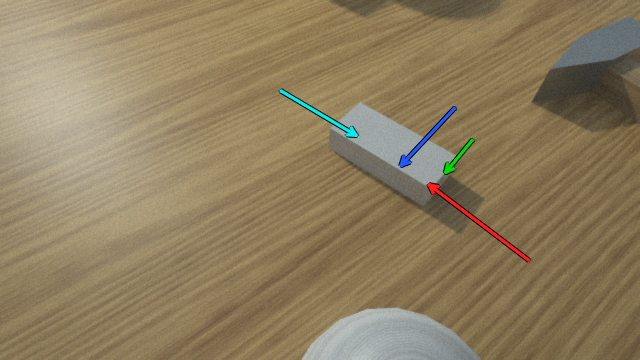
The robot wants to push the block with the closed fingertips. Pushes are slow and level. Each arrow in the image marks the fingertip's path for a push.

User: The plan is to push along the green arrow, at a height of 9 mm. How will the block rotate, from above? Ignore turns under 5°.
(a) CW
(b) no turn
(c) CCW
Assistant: a
